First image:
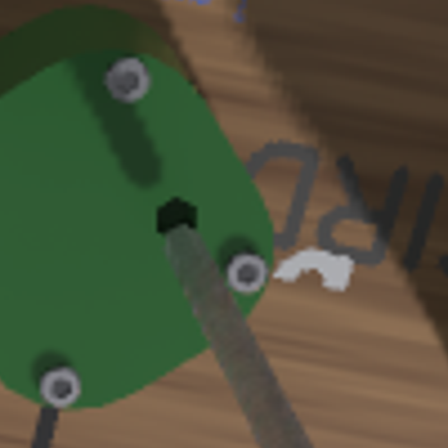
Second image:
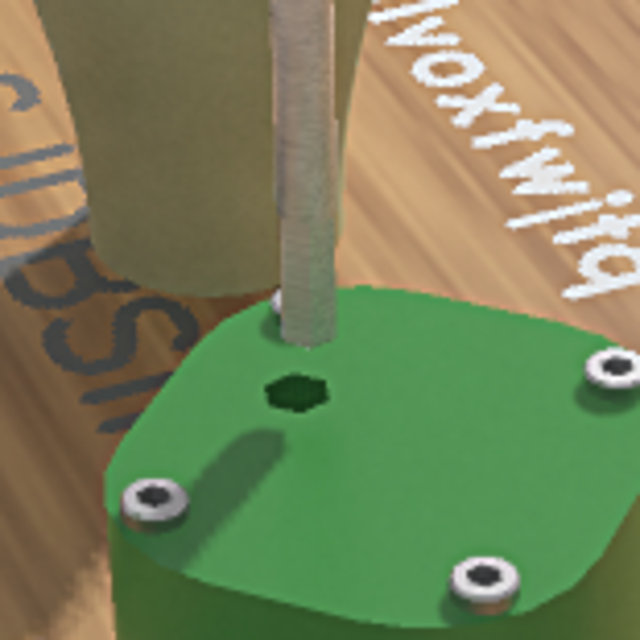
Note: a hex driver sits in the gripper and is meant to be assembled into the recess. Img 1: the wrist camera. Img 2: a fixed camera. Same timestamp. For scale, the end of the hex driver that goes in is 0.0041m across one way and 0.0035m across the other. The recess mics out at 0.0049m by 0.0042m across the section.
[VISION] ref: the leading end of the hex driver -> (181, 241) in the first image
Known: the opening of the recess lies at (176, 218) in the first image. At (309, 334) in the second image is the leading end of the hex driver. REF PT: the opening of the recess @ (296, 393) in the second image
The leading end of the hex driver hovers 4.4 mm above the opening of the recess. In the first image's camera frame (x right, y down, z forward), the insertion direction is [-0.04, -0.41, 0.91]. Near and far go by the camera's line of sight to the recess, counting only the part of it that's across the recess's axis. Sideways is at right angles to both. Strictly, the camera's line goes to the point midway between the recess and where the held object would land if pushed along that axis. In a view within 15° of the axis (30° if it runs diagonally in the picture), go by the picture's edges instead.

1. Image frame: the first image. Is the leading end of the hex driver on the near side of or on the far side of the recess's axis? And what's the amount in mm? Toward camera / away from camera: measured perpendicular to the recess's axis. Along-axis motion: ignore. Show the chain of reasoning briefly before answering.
The first image: leading end at (181, 241), recess at (176, 218)
The second image: leading end at (309, 334), recess at (296, 393)
Let g be the gap along the axis, d the offset away from the first image's camera, and s the offset to the right in the first image
s ≈ -0.6 mm
In the first image it looks 2.4 mm out along the axis: 0.33 g + 0.94 d = 2.4
In the second image it looks 3.9 mm out along the axis: 0.82 g + 0.51 d + 0.28 s = 3.9
Solving: g = 4.3 mm, d = 1.0 mm
Answer: 1.0 mm to the far side
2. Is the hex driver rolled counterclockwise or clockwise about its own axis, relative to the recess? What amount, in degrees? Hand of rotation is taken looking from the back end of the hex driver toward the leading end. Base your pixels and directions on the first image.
2° clockwise
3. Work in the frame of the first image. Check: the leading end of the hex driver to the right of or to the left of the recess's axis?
Left
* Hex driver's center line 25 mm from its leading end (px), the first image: (224, 326)
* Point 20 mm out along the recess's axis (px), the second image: (287, 143)
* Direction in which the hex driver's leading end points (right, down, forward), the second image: [0.05, 0.86, 0.50]
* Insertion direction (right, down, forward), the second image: [0.06, 0.86, 0.52]
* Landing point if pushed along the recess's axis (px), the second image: (311, 388)
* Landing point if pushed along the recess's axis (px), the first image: (174, 229)
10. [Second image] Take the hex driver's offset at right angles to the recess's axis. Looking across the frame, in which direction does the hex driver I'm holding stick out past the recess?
To the right.
